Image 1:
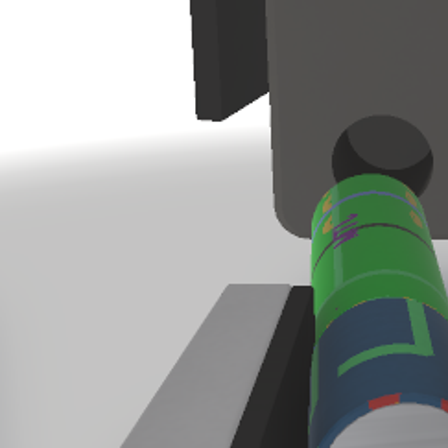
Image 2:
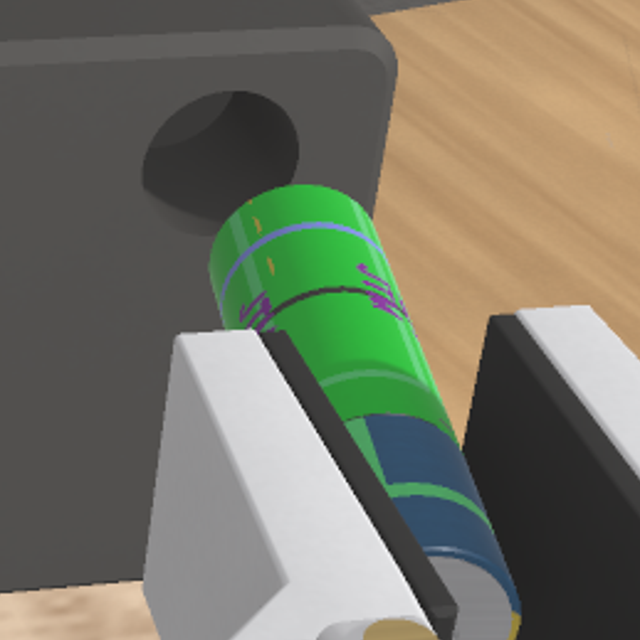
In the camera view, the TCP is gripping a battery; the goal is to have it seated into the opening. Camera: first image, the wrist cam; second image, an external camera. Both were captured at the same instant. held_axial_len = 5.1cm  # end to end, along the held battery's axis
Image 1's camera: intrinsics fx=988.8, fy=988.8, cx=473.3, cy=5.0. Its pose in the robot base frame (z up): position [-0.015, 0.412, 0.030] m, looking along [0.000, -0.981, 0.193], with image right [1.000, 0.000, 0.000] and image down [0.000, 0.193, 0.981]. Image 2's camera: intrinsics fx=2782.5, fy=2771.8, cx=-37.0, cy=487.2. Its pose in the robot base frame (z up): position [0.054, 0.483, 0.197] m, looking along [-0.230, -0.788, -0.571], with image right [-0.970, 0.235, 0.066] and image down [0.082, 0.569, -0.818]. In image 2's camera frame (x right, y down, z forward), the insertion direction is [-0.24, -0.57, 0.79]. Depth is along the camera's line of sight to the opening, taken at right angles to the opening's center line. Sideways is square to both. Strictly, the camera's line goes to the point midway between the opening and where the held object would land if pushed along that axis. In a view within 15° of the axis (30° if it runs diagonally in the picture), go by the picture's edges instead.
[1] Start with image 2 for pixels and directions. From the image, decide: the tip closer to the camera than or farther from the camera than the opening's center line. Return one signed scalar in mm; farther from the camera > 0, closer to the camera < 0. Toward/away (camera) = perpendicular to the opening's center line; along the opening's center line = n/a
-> -1
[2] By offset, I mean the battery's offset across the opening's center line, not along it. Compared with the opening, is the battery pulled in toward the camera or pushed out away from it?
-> Pulled in
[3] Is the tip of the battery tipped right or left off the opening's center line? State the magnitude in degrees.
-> right, 8°
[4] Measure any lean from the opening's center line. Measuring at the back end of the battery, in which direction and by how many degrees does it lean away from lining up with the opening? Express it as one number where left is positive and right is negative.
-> +8°
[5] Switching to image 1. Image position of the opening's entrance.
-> (382, 163)
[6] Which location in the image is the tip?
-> (368, 226)
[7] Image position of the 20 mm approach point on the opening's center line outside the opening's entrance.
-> (368, 219)
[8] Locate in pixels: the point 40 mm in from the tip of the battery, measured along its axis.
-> (392, 407)
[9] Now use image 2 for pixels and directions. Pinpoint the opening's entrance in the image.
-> (220, 164)
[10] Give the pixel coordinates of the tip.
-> (292, 256)
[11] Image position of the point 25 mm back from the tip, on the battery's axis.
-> (350, 426)
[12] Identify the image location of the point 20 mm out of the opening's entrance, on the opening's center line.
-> (294, 277)
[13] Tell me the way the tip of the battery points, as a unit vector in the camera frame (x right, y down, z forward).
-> [-0.08, -0.59, 0.80]
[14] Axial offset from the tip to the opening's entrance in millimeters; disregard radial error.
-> 19 mm
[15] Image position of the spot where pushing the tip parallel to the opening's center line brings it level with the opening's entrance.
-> (223, 150)
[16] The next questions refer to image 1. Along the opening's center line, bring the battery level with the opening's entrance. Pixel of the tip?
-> (382, 173)
